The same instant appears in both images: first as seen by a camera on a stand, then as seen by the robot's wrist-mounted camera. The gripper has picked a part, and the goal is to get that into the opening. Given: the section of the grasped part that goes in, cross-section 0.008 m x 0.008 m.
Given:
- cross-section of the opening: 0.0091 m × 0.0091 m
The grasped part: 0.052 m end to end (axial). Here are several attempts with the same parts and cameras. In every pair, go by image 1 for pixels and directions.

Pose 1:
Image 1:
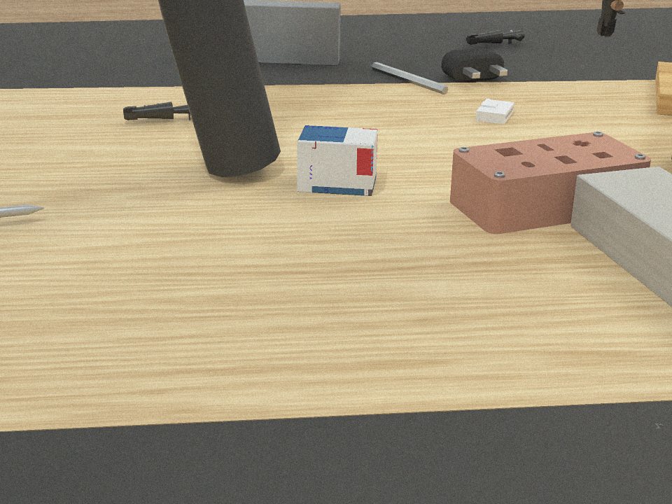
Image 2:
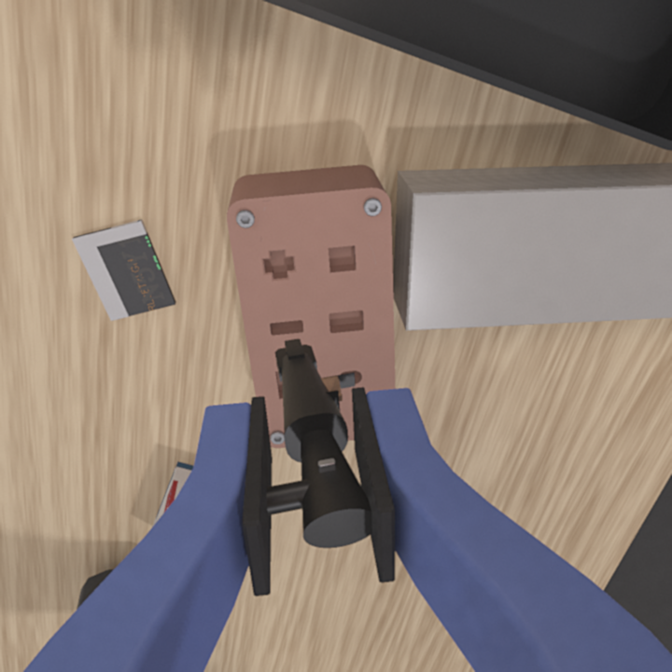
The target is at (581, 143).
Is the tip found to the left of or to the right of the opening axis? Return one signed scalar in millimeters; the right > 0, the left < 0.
4.6
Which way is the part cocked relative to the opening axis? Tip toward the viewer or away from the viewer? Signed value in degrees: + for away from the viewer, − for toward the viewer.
5
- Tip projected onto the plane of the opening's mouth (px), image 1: (590, 144)
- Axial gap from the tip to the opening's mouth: 57.7 mm

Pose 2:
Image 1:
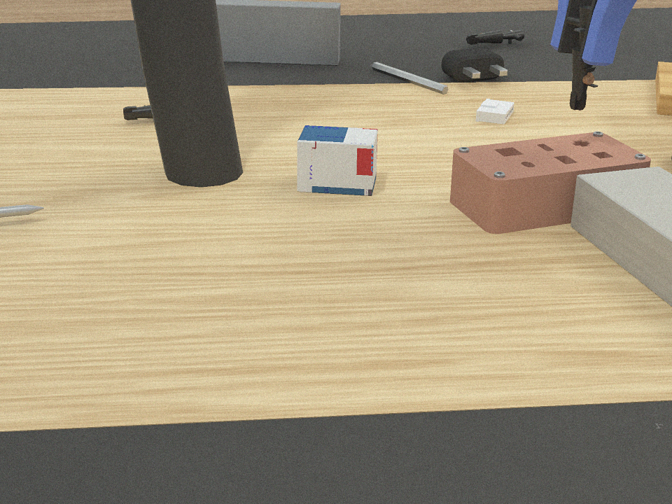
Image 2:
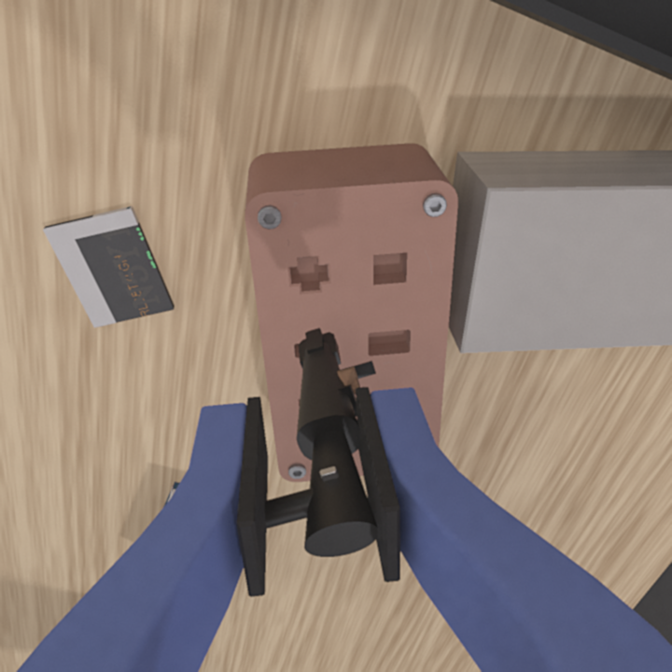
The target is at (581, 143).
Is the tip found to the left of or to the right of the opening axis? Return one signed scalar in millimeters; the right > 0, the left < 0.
-4.3
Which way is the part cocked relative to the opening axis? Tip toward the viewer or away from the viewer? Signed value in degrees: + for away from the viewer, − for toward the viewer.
0
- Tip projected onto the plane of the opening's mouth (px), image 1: (572, 144)
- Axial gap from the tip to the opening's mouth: 19.4 mm

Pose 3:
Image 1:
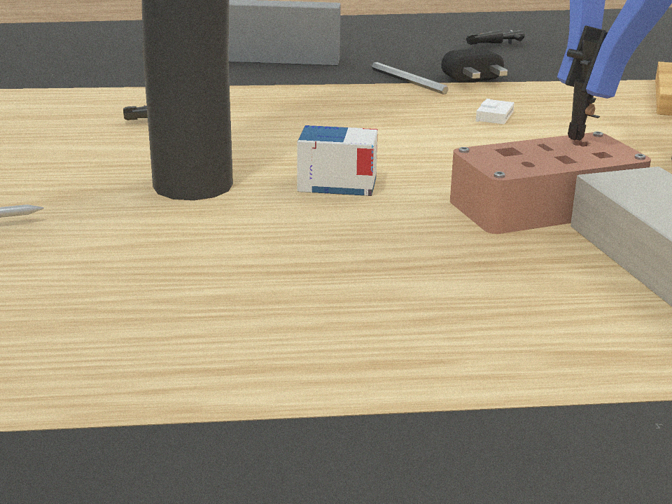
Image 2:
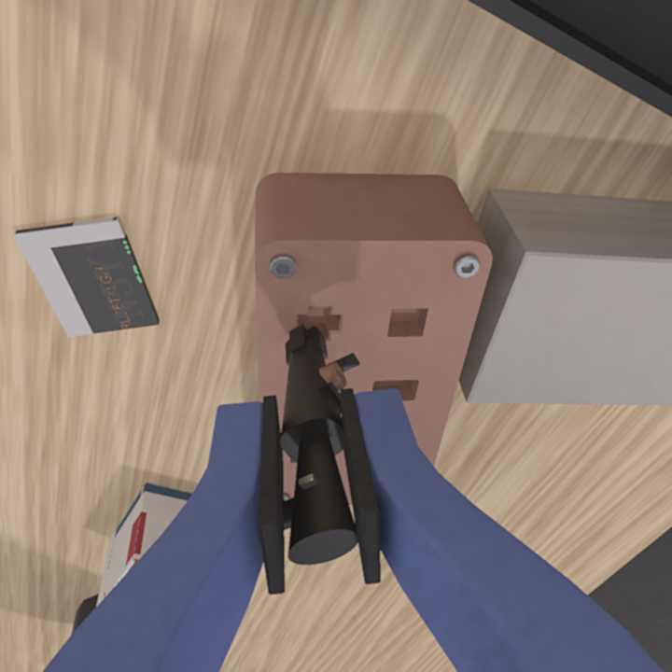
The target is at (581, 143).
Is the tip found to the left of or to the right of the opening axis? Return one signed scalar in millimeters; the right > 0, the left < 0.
-3.4
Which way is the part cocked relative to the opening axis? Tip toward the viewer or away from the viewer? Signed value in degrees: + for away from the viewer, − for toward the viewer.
-3
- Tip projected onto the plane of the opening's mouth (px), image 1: (574, 141)
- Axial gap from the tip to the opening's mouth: 1.6 mm

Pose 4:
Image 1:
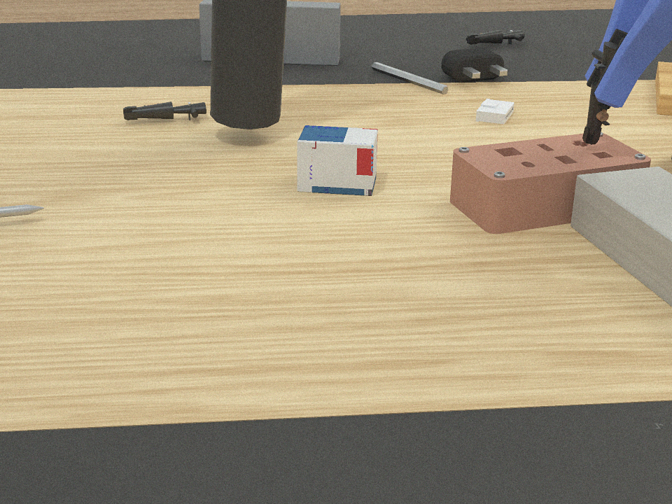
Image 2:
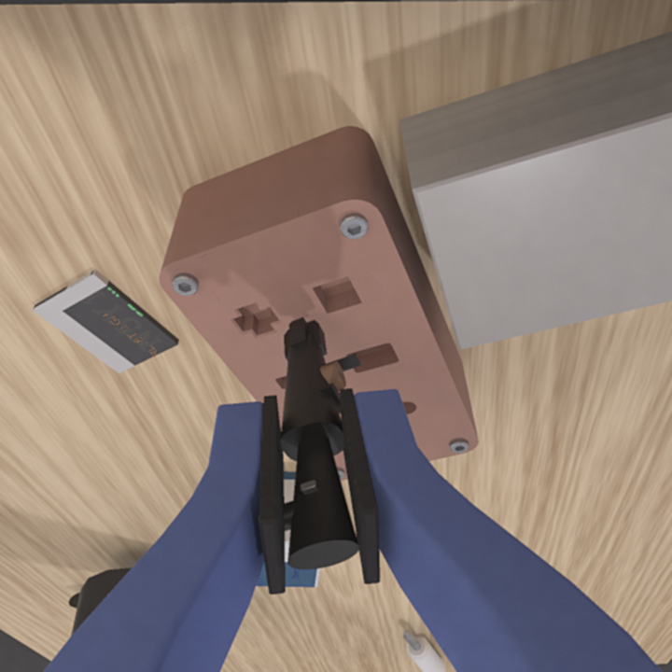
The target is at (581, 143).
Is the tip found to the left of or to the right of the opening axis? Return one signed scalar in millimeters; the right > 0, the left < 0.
4.3
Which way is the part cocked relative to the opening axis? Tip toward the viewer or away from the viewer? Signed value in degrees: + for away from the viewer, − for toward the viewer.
4
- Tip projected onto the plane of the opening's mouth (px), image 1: (588, 150)
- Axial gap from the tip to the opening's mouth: 4.3 mm
